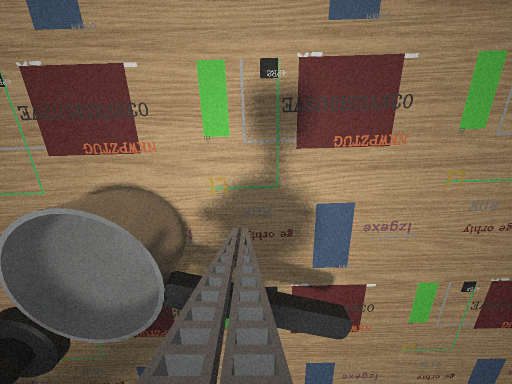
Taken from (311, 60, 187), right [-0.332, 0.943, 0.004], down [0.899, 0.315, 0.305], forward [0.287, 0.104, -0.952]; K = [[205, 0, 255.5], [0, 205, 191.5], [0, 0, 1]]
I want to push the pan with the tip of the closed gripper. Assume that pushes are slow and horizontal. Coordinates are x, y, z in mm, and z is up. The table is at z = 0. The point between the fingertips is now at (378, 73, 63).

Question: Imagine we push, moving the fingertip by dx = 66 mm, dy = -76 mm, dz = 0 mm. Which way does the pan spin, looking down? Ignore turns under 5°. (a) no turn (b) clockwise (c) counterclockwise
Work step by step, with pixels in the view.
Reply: The push goes from (240, 230) to (112, 276).
In the view, it goes mostly left.
The center of mass is at (131, 253). Projected to the push's height, it's at (105, 279).
The push's line passes through the center of mass.
Pushing left, through the center of mass, slides it with almost no turn.
Answer: a
